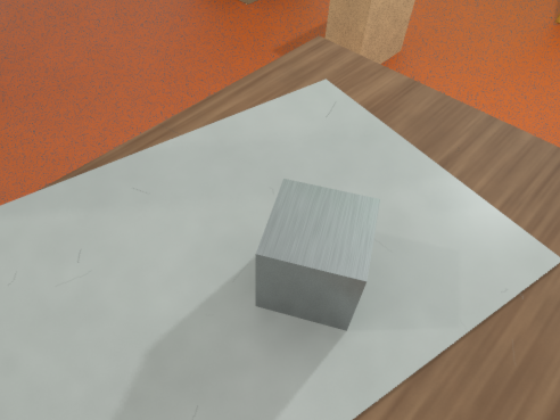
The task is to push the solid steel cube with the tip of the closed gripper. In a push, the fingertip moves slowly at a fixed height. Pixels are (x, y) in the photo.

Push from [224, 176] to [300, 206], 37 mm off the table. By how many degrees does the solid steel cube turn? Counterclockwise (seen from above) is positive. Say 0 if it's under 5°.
-12
